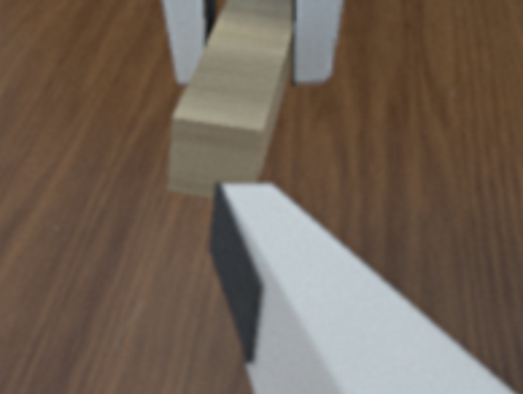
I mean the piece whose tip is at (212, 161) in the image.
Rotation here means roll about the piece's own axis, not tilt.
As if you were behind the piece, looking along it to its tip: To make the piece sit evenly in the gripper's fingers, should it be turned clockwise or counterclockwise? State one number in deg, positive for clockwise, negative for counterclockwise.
10.0
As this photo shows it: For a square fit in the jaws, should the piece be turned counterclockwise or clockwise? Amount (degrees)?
counterclockwise, 10.0°
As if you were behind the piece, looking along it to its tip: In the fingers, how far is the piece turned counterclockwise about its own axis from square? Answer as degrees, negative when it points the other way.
10.0
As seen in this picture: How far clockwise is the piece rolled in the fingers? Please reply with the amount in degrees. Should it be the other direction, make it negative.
10.0
